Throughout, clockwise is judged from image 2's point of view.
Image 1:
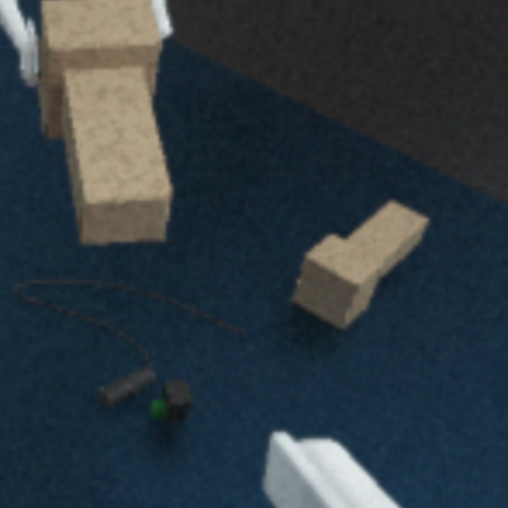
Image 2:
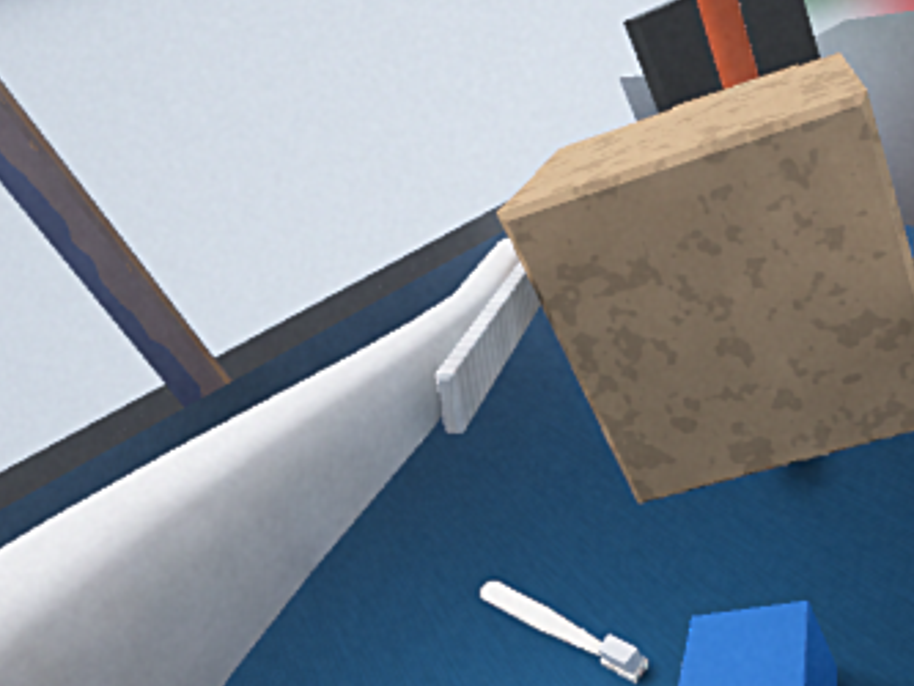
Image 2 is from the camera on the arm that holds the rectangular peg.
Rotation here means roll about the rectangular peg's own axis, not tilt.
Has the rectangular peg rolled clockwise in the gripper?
No
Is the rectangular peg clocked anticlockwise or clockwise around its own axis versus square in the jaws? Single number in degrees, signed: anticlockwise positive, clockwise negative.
19
